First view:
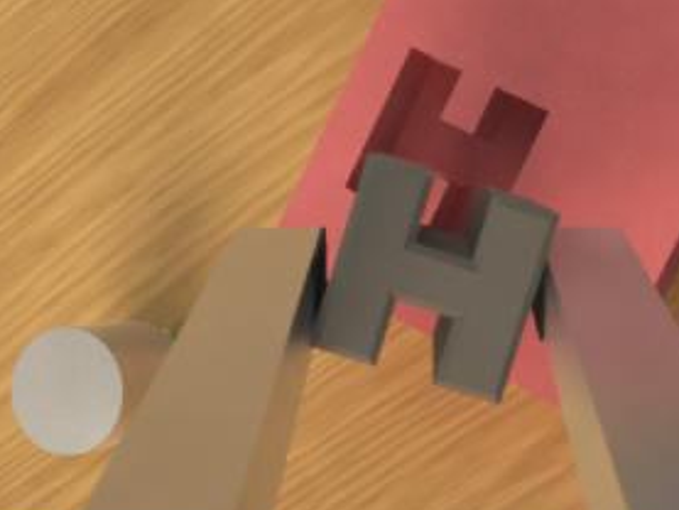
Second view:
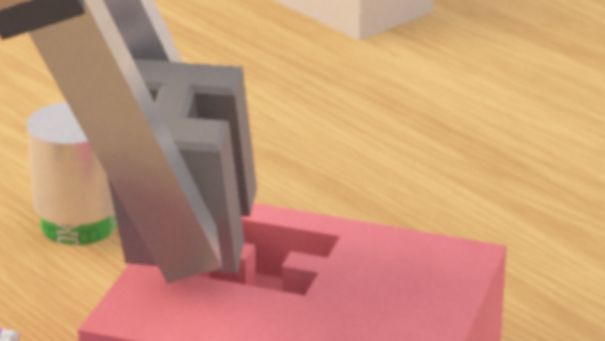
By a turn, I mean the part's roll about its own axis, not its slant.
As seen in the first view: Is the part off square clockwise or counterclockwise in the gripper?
clockwise

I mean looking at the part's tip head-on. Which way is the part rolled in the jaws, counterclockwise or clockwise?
counterclockwise

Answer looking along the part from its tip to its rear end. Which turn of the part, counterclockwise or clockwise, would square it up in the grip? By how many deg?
clockwise, 18°
